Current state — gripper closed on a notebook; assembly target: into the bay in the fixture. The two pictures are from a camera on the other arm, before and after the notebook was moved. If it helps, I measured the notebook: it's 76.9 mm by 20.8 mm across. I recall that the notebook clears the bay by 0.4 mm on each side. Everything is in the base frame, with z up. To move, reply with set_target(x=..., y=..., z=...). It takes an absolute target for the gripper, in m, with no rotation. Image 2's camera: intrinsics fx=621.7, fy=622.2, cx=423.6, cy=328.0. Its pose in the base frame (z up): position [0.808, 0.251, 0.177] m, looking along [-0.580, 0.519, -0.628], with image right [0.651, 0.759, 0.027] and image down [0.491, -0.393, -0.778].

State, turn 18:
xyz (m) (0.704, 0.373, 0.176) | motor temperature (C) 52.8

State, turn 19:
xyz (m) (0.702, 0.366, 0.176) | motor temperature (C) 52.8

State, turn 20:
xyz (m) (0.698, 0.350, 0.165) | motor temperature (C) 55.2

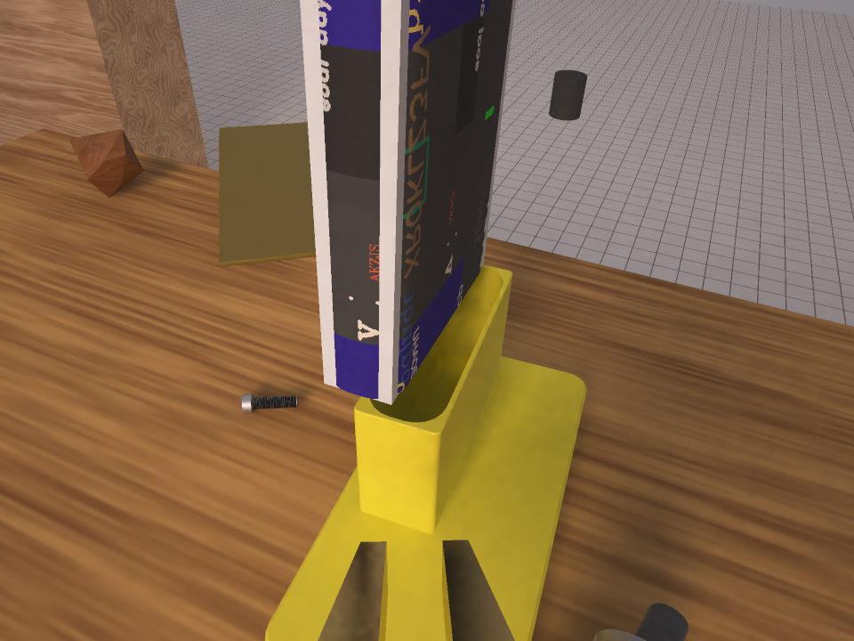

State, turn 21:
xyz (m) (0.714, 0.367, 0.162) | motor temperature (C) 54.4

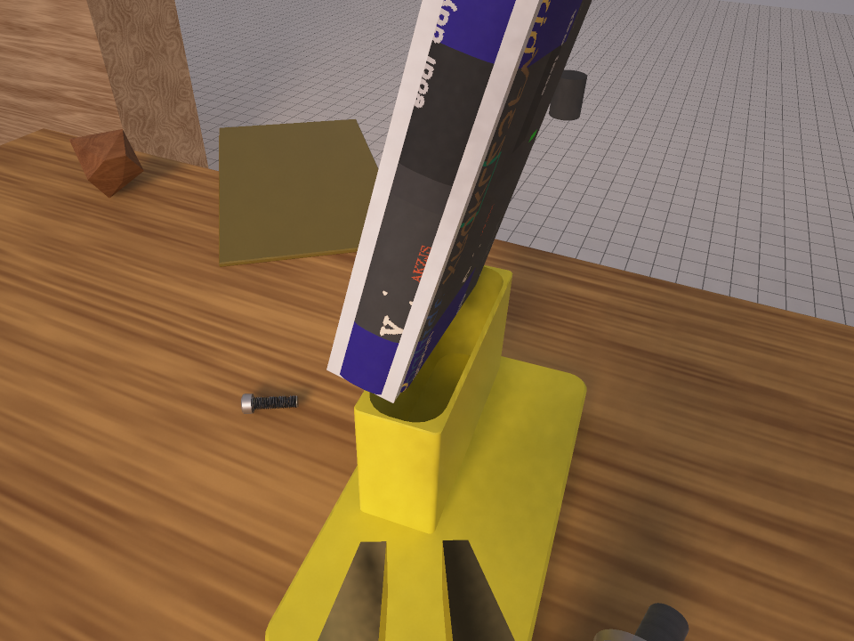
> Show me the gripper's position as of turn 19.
(0.702, 0.366, 0.176)
